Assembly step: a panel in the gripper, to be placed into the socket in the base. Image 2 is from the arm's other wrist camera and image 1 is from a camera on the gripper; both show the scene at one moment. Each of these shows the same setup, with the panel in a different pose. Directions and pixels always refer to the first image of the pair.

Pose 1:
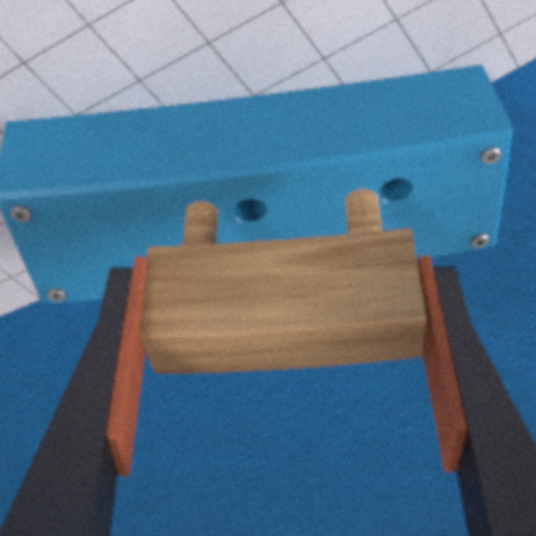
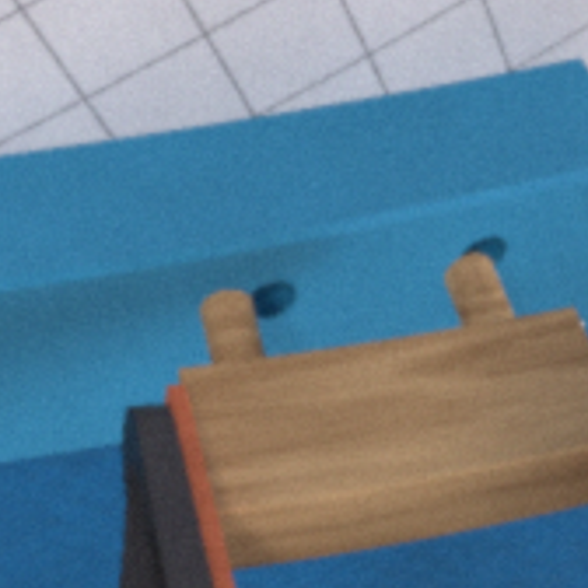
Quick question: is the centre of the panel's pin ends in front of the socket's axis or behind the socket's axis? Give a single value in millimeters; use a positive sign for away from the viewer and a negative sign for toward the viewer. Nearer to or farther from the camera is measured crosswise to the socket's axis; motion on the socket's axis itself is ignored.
-11
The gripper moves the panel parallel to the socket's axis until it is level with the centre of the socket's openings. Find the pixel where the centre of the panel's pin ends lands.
(276, 174)

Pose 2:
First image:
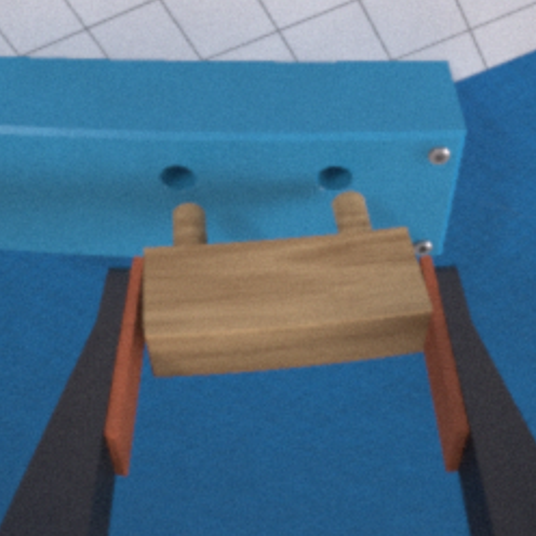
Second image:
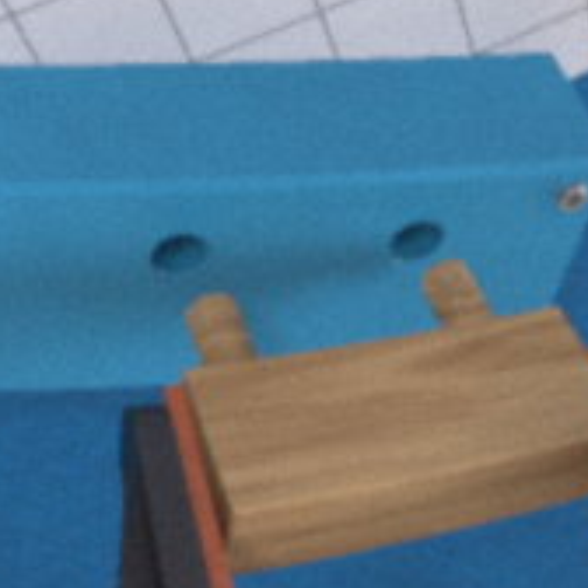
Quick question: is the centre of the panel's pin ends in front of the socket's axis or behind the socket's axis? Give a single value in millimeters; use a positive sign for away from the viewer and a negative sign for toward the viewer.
2
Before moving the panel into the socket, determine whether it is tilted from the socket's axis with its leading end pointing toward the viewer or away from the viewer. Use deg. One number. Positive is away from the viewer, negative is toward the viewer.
2.2
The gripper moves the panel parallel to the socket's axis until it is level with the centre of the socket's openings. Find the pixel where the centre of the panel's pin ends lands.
(268, 185)
